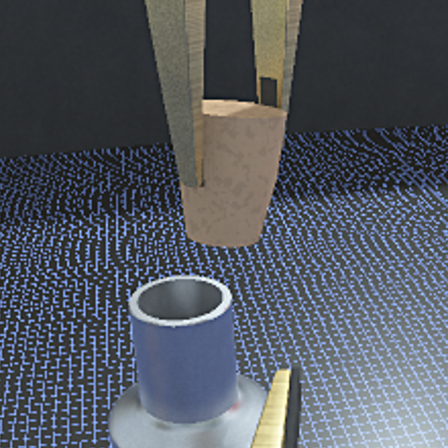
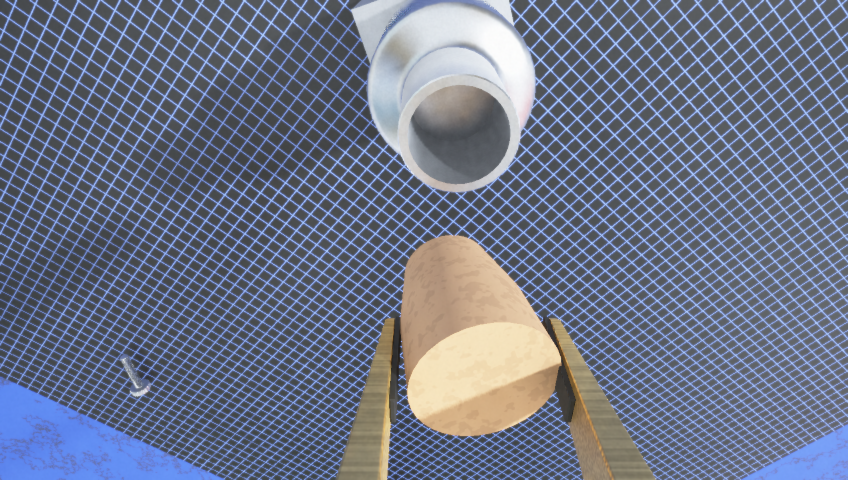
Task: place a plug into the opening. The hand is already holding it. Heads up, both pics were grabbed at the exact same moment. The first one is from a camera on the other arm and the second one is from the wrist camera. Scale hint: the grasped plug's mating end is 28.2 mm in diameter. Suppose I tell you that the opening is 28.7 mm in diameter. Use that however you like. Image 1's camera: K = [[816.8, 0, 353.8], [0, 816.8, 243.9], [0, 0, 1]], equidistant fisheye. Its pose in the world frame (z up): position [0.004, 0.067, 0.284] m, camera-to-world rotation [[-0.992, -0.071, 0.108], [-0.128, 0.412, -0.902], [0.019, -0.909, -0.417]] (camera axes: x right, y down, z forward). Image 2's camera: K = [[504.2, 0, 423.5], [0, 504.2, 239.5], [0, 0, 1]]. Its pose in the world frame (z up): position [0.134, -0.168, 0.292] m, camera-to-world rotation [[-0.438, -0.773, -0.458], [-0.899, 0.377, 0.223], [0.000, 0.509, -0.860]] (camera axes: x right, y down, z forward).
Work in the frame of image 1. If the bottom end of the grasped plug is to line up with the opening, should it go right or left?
Left

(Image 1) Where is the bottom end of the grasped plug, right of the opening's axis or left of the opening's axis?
Right

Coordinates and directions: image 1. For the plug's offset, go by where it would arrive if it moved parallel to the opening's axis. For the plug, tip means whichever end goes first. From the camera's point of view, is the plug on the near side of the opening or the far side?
The near side.

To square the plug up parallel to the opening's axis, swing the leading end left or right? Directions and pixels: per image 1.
Right

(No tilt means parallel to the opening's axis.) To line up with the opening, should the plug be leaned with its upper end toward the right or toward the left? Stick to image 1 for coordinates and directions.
Its upper end should be leaned toward the left.

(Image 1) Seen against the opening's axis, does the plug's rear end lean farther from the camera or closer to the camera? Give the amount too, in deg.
Farther, 6°

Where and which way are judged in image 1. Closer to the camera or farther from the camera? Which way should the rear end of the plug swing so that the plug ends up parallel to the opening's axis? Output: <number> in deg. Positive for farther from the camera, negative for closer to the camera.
-6
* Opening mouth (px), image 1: (180, 298)
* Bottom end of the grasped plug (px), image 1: (222, 235)
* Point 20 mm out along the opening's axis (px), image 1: (175, 243)
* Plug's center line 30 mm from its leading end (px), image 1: (231, 133)
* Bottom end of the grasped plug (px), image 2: (446, 271)
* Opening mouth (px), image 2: (458, 137)
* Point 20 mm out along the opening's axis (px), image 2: (463, 164)
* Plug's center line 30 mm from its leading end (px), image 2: (476, 356)
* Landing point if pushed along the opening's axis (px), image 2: (442, 215)
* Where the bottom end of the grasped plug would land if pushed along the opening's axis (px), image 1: (228, 326)

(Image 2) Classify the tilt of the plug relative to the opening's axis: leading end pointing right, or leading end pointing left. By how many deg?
Left, 9°

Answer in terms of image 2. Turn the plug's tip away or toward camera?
away

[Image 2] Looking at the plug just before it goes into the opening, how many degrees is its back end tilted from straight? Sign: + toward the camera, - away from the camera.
-2°
